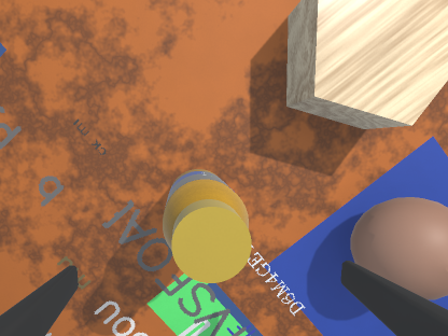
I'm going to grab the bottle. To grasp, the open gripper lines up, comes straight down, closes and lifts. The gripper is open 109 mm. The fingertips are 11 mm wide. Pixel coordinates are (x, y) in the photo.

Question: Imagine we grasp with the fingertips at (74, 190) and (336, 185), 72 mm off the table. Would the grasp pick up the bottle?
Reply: No.
